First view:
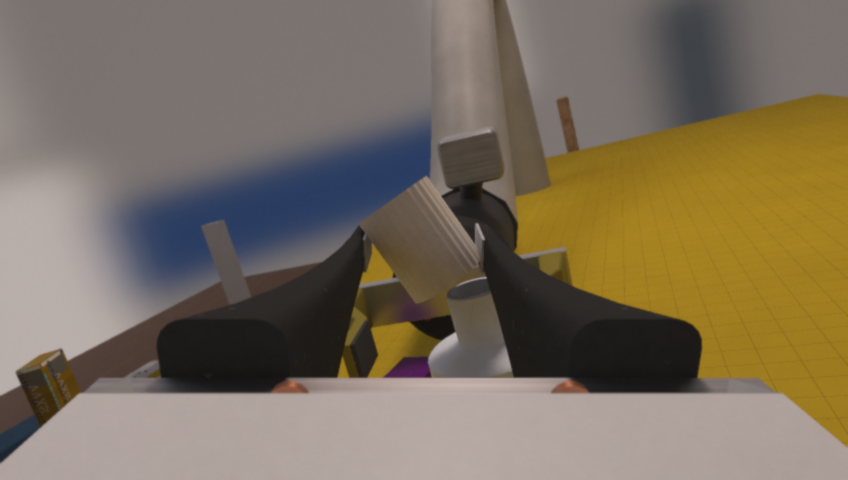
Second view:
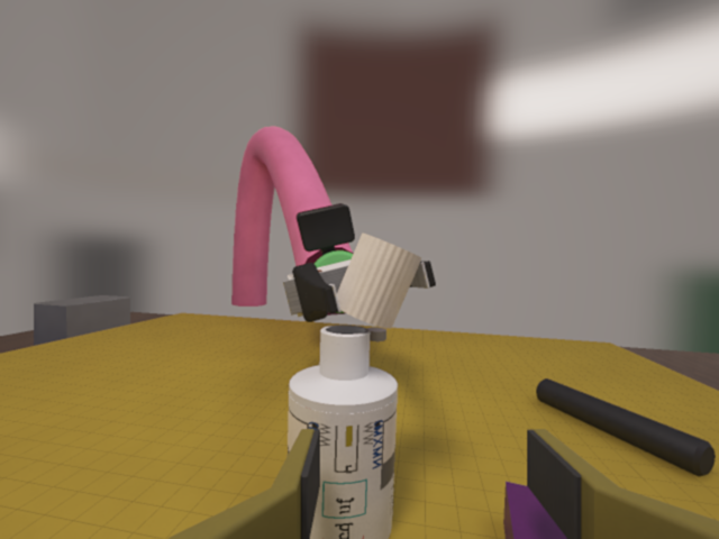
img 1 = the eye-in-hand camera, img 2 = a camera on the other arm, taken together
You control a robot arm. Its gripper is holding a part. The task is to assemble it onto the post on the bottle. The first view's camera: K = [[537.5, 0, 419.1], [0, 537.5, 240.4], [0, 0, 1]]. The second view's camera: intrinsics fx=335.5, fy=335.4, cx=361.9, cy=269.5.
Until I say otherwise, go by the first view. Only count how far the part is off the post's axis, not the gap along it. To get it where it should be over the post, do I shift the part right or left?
right

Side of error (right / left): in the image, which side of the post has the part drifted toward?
Left

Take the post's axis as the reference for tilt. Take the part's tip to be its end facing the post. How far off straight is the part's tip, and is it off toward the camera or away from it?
6°, toward the camera

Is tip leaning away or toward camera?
toward

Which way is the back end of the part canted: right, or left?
It's canted left.

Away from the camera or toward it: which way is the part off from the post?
toward

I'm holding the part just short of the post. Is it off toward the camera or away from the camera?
It's off toward the camera.

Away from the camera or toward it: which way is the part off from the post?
toward
